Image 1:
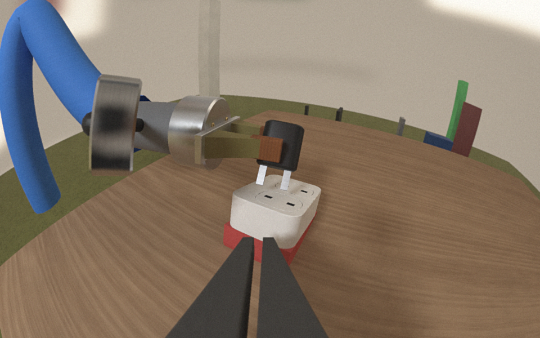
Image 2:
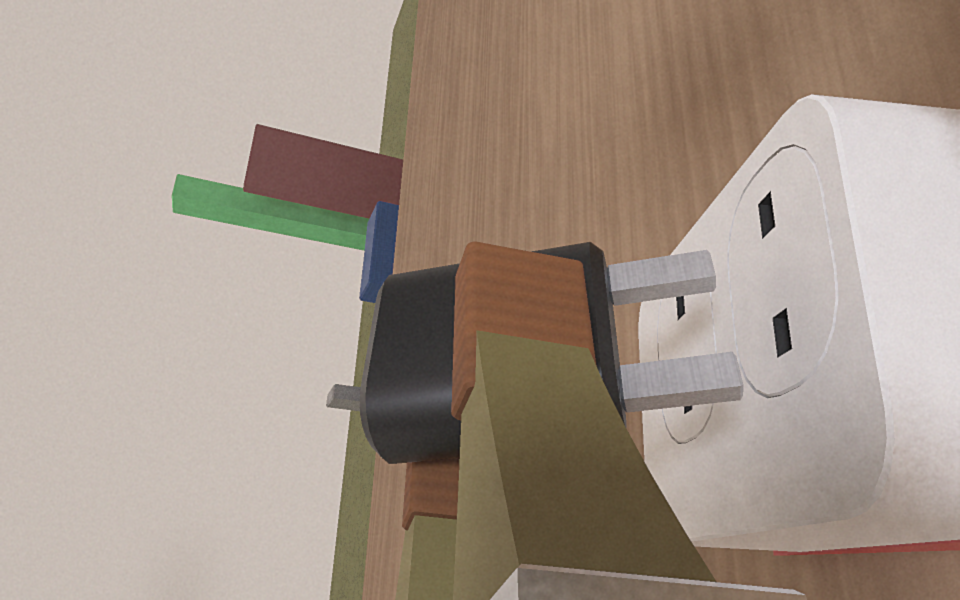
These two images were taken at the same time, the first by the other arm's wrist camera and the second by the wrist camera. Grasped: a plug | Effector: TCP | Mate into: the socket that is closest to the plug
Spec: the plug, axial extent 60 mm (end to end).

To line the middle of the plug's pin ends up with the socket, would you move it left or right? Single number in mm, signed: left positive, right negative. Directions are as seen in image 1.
-9
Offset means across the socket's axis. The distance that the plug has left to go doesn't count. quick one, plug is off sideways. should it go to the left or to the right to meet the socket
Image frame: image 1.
to the right
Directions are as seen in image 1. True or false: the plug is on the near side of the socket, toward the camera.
False
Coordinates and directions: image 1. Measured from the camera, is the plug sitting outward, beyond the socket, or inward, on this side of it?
Outward
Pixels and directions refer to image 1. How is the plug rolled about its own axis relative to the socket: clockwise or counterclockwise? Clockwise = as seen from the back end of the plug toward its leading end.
Counterclockwise
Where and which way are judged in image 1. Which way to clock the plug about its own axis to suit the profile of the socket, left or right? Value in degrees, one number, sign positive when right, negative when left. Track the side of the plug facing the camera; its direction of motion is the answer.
-18
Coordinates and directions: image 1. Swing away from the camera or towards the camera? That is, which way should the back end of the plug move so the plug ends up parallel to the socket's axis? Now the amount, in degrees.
21° towards
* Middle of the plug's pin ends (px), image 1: (271, 187)
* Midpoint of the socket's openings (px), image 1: (279, 200)
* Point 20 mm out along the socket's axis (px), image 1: (283, 179)
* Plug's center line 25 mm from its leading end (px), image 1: (277, 160)
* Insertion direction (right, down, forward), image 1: [-0.16, 0.95, 0.26]
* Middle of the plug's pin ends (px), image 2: (725, 319)
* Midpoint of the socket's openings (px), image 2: (773, 271)
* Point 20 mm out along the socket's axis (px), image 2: (658, 262)
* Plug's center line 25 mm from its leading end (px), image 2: (573, 339)
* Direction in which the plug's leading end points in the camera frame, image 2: [0.96, -0.15, -0.23]
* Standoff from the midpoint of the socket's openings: 9 mm
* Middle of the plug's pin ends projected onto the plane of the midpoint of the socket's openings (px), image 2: (781, 323)
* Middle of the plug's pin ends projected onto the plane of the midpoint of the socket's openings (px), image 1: (269, 197)
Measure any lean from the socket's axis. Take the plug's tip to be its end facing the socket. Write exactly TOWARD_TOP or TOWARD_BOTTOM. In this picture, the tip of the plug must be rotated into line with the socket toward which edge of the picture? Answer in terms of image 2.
TOWARD_BOTTOM
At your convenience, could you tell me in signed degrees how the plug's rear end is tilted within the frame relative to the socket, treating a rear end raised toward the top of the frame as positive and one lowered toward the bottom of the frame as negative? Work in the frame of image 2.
-13°
